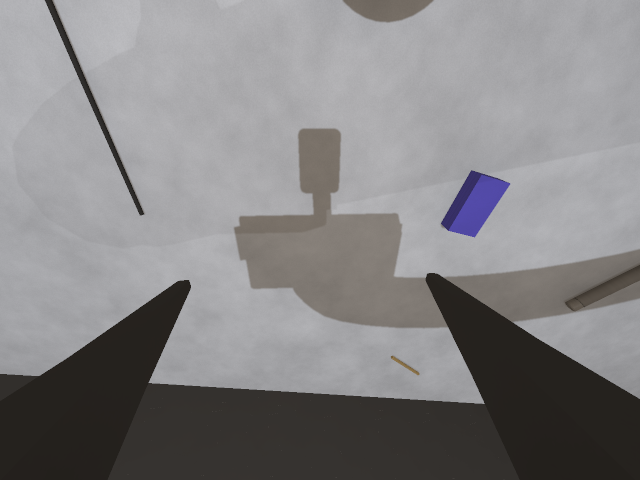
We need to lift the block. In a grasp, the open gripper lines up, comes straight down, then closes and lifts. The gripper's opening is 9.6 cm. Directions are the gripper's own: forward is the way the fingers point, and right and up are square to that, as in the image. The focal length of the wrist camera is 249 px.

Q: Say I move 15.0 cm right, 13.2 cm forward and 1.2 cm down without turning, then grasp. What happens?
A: It's held firmly, and lifts cleanly.

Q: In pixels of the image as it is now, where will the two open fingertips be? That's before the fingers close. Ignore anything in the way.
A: (421, 193) and (523, 192)

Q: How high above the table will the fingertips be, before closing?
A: 0.3 cm

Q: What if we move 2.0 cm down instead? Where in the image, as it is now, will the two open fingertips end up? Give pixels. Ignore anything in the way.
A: (201, 318) and (416, 311)

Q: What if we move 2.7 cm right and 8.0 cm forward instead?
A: (278, 205) and (416, 203)

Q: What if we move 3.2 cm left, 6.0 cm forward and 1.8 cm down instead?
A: (183, 245) and (333, 241)

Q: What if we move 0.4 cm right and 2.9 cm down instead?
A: (215, 332) and (421, 324)

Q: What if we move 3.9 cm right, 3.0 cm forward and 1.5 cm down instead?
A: (293, 267) and (466, 262)

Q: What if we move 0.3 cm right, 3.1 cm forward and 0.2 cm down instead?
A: (221, 246) and (405, 242)

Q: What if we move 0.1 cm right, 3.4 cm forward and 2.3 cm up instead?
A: (209, 197) and (409, 194)

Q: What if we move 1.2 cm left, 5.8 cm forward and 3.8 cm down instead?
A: (221, 272) and (362, 268)
